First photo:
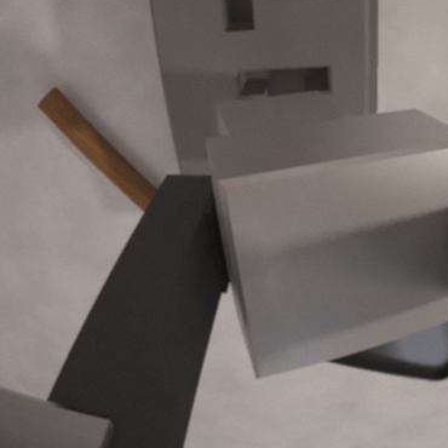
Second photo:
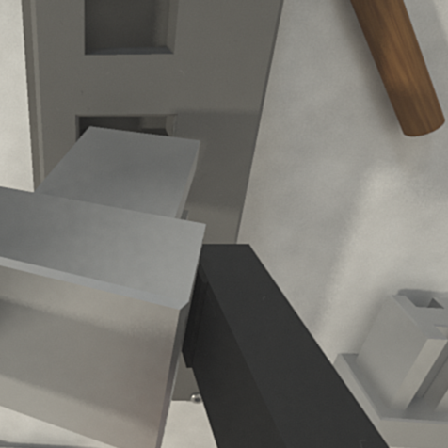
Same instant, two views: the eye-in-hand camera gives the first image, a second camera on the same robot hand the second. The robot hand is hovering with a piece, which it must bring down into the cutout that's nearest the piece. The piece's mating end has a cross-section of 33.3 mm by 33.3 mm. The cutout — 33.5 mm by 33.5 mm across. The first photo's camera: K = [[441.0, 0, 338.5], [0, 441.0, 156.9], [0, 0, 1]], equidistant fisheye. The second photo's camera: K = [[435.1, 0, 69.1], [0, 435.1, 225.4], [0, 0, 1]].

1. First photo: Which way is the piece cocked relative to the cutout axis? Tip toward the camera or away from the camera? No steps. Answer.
Away
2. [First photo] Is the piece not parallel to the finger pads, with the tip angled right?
No
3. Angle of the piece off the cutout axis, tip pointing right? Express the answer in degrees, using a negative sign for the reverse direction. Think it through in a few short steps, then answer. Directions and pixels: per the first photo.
Tip at (271, 144)
50 mm back along its center line: (319, 214)
If it were straight, that would be at (255, 241)
The difference has a component of 59.0 px right
At about 4.25 px/mm, that's 59.0 / 4.25 = 13.9 mm
Its rear end leans asin(13.9 / 50) = 16° that way, so its tip points left
Final answer: -16
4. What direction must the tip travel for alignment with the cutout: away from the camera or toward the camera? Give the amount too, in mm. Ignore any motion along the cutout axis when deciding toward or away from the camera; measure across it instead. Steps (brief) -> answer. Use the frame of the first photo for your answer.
The first photo: tip at (271, 144), cutout at (285, 112)
The second photo: tip at (139, 180), cutout at (124, 162)
Let g be the gap along the axis, d the offset away from the first photo's camera, and s the offset to the right in the first photo
s ≈ -3.1 mm
In the first photo it looks 11.3 mm out along the axis: 0.4 g + 0.92 d + 0.02 s = 11.3
In the second photo it looks 6.6 mm out along the axis: 0.36 g - 0.86 d - 0.36 s = 6.6
Solving: g = 21.9 mm, d = 2.8 mm
Final answer: Toward, 2.8 mm
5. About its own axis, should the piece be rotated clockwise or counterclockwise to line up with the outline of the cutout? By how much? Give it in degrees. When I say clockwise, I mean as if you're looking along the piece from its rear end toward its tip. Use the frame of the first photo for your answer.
Counterclockwise, 1 degree
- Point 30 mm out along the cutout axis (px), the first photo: (280, 149)
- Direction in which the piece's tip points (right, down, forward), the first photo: [-0.36, -0.35, 0.86]
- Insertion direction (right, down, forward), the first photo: [-0.06, -0.48, 0.87]
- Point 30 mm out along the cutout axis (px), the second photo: (129, 197)
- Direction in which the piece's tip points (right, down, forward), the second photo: [0.36, -0.55, 0.75]
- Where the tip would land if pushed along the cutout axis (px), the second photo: (134, 156)
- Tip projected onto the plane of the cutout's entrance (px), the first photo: (275, 117)
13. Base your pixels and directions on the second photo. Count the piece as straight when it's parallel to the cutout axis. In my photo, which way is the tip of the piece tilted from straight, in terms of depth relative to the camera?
Toward the camera
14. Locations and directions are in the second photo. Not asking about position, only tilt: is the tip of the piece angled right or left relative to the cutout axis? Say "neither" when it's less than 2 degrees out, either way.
Right
